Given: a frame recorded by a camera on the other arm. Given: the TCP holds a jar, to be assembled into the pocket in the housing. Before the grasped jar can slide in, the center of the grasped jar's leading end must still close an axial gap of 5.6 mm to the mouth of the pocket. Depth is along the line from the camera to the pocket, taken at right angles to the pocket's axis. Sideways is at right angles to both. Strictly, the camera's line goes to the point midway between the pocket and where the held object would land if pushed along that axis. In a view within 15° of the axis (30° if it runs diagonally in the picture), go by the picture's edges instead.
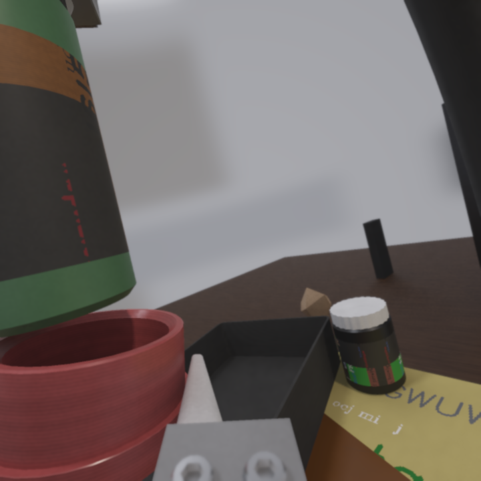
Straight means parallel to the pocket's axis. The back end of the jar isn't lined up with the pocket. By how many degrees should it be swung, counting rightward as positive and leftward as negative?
+11°
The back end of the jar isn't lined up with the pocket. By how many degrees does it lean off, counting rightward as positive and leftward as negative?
-11°
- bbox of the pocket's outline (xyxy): [1, 311, 168, 361]
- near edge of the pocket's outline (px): (100,354)
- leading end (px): (65,309)
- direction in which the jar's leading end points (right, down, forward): [0.21, 0.98, 0.07]
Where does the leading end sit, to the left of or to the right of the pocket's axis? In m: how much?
0.006 m left
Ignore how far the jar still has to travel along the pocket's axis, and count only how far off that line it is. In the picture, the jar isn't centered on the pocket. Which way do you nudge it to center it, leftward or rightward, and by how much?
Rightward, 6 mm
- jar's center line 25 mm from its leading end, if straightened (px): (61,207)
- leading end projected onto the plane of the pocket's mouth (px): (65,332)
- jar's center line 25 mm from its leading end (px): (38,208)
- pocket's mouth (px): (95,330)
